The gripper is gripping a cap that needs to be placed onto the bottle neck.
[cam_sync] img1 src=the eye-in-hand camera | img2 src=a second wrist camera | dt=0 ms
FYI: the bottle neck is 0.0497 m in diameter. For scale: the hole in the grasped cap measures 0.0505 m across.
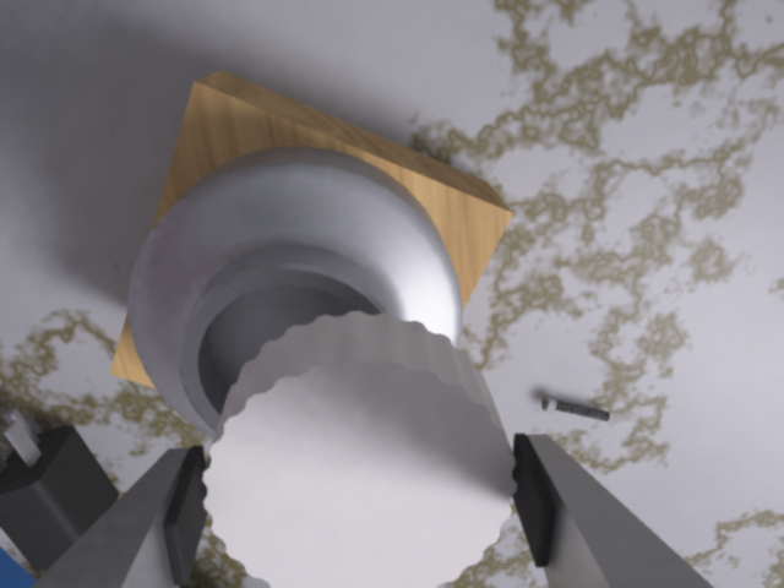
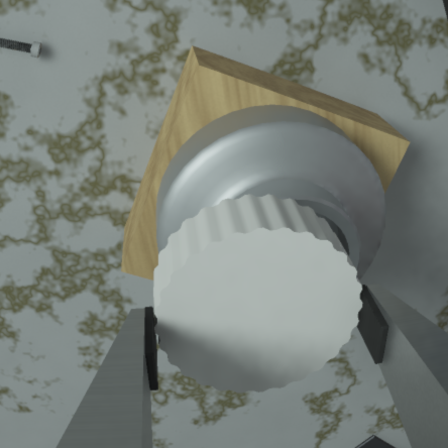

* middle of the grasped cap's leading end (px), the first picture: (360, 433)
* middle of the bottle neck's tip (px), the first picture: (292, 369)
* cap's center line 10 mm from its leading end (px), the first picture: (361, 465)
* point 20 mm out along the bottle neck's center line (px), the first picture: (283, 423)
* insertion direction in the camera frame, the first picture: [-0.06, -0.40, 0.91]
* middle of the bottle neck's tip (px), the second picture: (288, 266)
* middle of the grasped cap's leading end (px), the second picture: (250, 280)
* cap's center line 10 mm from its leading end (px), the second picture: (255, 300)
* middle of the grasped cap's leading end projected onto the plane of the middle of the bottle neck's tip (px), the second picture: (242, 253)
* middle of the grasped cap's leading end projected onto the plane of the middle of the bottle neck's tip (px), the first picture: (359, 393)
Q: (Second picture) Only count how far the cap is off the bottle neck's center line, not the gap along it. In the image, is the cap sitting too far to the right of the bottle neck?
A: No
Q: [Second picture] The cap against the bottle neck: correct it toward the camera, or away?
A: away
